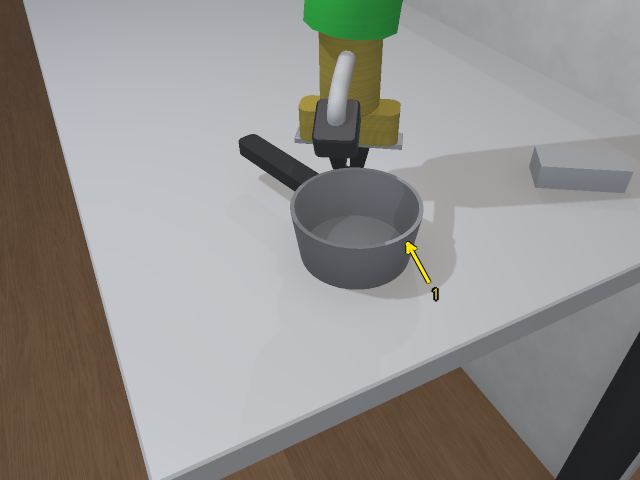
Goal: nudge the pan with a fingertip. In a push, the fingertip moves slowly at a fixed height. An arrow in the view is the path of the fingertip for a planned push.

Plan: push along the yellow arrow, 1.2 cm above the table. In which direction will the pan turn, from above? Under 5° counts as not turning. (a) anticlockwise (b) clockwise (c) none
a
